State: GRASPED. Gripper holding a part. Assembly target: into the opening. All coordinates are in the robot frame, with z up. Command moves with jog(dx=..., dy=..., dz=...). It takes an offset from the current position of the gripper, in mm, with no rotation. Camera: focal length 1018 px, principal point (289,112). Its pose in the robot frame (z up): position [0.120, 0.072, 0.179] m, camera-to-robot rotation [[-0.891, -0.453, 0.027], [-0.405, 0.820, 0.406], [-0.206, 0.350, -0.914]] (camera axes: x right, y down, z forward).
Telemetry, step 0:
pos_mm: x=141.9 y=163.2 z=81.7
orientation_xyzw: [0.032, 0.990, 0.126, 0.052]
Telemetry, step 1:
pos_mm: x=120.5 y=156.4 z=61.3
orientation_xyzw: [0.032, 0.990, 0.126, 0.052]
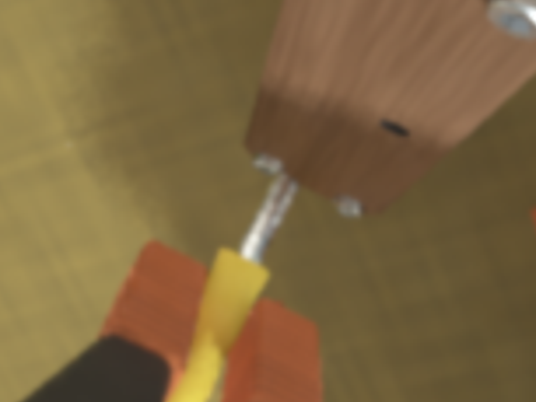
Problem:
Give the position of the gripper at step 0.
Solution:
x=141.9 y=163.2 z=81.7

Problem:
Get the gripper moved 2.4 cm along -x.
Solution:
jog(dx=-24.0, dy=0.0, dz=0.0)

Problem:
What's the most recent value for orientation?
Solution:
[0.032, 0.990, 0.126, 0.052]
